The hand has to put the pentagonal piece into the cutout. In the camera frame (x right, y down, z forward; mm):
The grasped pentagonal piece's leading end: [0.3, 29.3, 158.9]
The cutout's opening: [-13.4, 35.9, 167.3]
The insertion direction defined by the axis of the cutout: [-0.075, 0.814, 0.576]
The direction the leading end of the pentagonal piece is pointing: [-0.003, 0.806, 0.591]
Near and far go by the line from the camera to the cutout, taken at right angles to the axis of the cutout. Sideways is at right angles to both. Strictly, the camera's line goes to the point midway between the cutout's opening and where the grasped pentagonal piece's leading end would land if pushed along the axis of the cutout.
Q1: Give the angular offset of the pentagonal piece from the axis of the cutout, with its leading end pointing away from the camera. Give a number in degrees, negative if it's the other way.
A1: +1
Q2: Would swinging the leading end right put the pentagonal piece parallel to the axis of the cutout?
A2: no
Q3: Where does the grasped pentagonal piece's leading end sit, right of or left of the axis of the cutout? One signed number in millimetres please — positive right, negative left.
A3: +13
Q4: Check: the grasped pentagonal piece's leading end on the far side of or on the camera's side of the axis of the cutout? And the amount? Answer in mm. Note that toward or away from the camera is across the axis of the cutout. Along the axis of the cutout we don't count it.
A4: camera's side, 3 mm
